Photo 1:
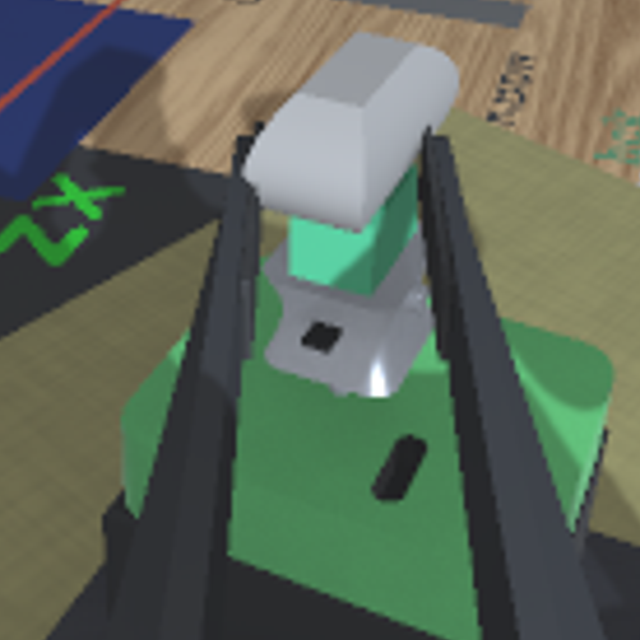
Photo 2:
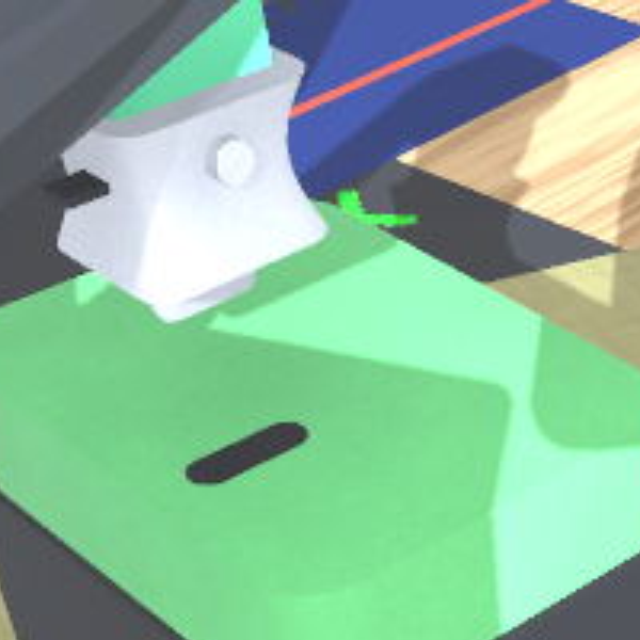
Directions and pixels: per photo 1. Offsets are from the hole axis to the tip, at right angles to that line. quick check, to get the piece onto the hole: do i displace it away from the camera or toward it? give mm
toward the camera, 7.1 mm

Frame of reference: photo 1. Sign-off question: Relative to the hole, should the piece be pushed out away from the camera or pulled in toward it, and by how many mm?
In toward the camera, 7.1 mm

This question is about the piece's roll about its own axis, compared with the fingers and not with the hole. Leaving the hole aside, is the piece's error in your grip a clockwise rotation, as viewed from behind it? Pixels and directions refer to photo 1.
Yes

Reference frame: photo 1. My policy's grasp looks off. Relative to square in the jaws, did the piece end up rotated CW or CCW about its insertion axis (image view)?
CW

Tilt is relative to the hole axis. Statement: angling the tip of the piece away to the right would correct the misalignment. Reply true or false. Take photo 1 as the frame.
false

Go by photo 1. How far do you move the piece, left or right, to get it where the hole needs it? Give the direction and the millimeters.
8.2 mm right

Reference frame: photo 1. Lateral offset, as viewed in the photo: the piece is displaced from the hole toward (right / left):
Left

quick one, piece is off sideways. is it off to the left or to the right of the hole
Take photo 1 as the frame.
to the left
